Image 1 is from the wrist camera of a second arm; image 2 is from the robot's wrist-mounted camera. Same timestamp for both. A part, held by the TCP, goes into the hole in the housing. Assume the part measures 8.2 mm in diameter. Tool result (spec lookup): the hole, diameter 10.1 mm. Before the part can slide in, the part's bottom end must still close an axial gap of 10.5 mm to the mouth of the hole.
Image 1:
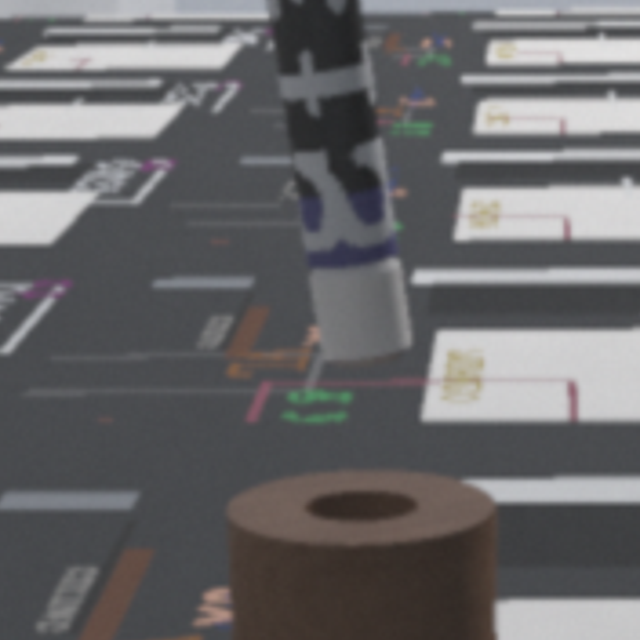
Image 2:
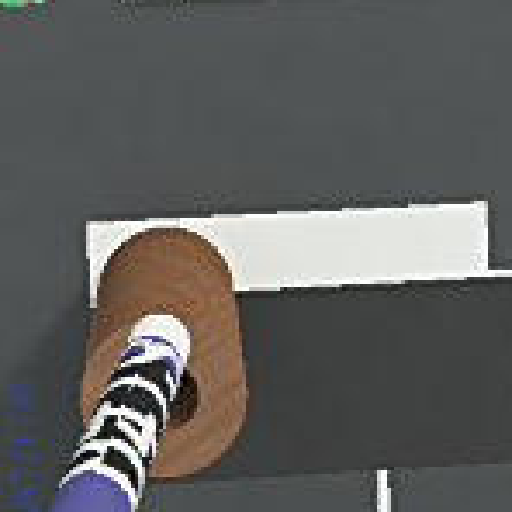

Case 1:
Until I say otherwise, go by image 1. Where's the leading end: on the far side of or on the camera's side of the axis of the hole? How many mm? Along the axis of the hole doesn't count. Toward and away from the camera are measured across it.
Far side, 11.6 mm
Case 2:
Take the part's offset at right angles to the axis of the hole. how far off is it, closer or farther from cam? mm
farther, 11.6 mm
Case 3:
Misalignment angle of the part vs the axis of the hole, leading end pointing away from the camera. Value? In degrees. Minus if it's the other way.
-1
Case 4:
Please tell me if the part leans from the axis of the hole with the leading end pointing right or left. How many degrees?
Right, 7°
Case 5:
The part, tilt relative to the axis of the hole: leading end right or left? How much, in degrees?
Right, 7°
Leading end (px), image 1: (368, 359)
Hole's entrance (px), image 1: (361, 505)
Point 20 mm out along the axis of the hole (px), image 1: (355, 281)
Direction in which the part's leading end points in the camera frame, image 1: [0.14, 0.96, 0.26]
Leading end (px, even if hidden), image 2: (160, 341)
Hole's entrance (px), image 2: (163, 397)
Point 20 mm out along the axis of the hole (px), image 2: (162, 454)
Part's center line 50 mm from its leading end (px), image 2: (94, 505)
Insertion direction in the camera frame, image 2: [-0.06, -0.06, 1.00]
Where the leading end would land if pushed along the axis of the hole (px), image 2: (161, 316)
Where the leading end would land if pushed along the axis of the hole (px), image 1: (371, 470)
